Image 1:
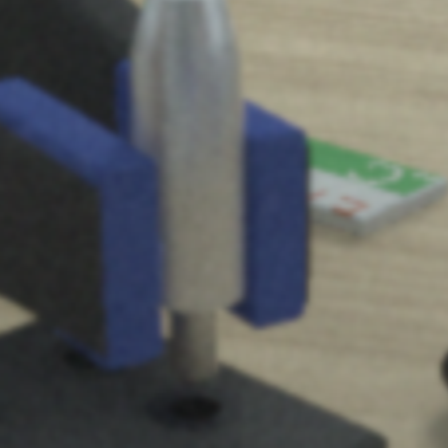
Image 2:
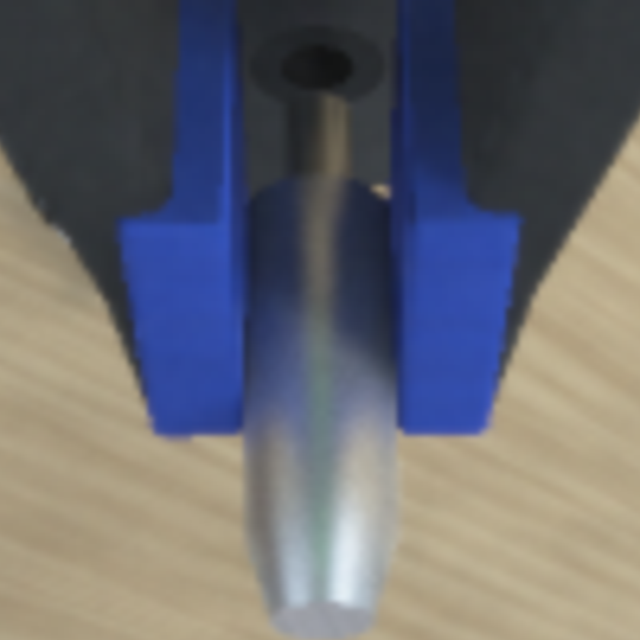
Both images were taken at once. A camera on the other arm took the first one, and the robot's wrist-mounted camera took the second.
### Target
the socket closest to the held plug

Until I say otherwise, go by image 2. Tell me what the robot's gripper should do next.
It's lined up and straight, so guide it straight in.
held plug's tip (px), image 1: [193, 376]
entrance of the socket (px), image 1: [195, 408]
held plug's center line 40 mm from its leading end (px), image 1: [186, 41]
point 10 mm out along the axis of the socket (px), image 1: [193, 331]
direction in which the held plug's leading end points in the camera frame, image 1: [-0.08, 0.87, 0.49]
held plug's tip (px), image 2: [317, 104]
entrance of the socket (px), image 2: [317, 67]
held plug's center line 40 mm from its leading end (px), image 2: [321, 545]
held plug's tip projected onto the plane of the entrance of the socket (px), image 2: [317, 66]
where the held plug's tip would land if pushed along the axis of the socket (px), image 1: [194, 407]

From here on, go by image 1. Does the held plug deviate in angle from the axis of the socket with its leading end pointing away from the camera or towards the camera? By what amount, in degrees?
0.0 deg
